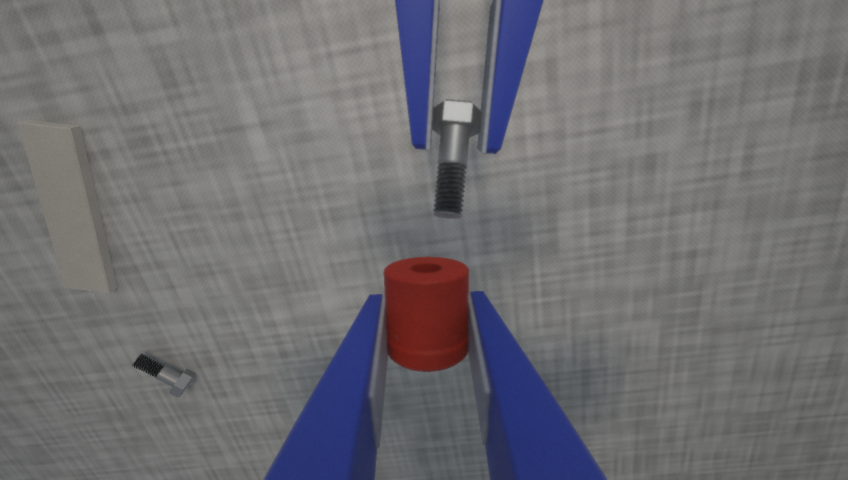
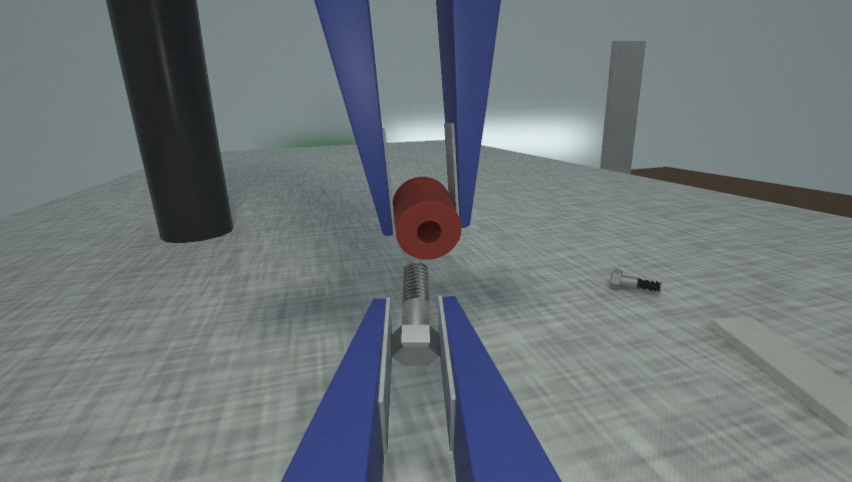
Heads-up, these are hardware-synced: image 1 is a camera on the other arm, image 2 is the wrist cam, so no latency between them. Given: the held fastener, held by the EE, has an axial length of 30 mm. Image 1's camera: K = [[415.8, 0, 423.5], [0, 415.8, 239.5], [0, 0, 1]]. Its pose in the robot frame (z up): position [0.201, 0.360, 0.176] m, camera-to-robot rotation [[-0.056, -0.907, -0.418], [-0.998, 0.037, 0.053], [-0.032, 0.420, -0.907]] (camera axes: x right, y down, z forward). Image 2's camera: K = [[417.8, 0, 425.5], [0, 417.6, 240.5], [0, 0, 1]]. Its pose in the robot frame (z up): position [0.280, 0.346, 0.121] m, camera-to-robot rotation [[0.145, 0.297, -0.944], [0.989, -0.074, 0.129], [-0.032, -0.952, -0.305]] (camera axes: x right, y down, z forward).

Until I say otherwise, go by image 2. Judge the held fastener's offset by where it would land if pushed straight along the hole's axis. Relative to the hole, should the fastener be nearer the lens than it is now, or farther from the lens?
Nearer
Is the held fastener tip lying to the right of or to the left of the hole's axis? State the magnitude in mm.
Left, 6.6 mm
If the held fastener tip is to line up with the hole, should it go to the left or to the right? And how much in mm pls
Right, 6.6 mm
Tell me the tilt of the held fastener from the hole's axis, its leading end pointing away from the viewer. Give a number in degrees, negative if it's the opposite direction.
-18
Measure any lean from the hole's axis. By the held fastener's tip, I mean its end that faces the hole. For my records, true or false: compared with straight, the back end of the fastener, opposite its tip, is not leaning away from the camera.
False
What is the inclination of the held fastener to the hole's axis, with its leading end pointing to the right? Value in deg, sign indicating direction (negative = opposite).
9
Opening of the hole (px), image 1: x=426, y=268
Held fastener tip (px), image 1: x=447, y=216
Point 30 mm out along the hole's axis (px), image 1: x=423, y=149
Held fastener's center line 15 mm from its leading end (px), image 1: x=452, y=161
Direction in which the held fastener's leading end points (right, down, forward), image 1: [-0.10, 0.99, -0.09]
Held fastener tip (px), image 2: x=416, y=268
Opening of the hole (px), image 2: x=429, y=231
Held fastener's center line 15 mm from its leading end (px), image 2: x=415, y=309
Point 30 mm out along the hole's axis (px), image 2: x=443, y=283
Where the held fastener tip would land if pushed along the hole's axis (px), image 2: x=412, y=248
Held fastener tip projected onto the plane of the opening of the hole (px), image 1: x=447, y=261
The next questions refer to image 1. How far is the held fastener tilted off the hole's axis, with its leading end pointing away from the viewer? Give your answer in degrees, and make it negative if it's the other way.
-19
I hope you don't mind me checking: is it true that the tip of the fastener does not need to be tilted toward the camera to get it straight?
Yes
